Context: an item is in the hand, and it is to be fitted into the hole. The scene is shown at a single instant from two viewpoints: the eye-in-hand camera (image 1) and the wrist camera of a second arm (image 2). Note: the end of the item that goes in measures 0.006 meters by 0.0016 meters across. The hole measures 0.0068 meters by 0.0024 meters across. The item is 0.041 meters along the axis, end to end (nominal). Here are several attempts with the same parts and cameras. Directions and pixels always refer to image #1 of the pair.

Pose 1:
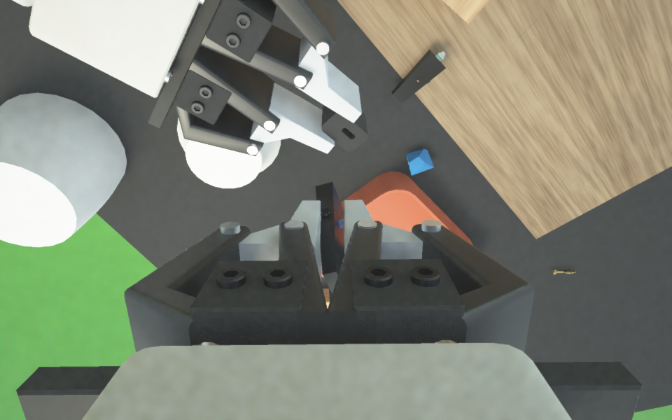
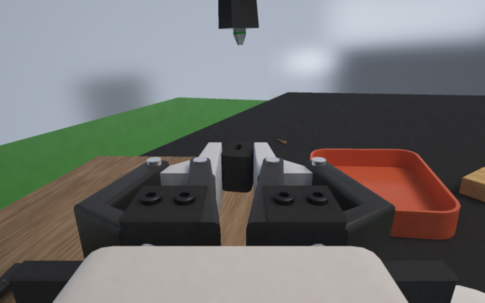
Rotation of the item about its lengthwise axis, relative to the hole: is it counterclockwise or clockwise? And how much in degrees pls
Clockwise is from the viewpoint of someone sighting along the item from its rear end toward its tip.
clockwise, 29°

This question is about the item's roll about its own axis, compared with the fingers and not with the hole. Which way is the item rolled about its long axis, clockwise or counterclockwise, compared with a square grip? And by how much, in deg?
counterclockwise, 16°

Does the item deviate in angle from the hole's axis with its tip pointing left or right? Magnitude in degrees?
left, 2°

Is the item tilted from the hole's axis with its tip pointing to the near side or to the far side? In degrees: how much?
far side, 2°

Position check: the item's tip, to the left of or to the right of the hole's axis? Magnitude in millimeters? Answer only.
left, 7.5 mm

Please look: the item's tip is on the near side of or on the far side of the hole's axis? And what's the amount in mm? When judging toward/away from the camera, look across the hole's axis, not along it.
near side, 4.0 mm
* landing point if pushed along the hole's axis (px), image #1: [330, 126]
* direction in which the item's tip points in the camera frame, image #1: [-0.04, -0.67, 0.74]

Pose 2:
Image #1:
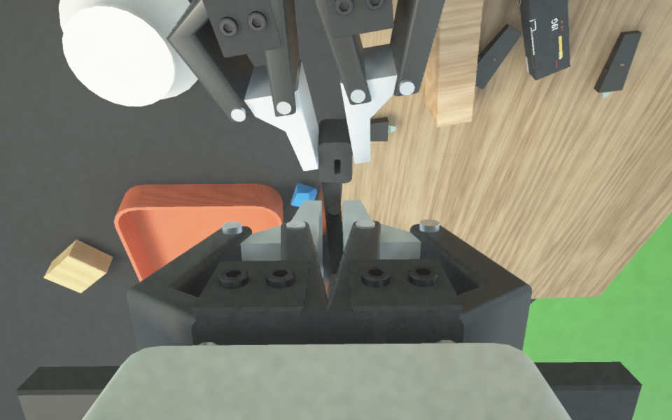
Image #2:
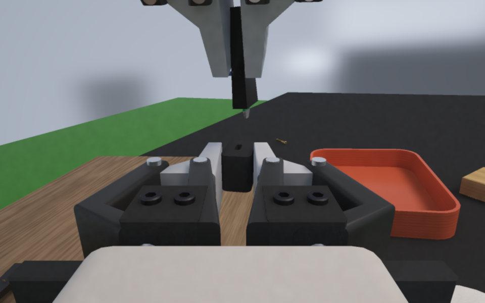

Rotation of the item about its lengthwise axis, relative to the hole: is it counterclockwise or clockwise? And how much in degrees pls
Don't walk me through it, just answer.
clockwise, 9°

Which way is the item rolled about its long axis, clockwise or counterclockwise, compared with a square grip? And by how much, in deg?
clockwise, 9°

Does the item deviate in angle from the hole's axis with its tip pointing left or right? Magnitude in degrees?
left, 4°

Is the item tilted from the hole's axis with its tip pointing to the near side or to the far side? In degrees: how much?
0°

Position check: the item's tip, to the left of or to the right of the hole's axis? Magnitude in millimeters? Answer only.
left, 3.9 mm

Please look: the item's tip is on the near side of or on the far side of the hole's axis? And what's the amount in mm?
near side, 0.4 mm
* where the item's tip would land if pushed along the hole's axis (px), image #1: [327, 166]
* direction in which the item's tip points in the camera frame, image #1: [-0.08, -0.69, 0.72]
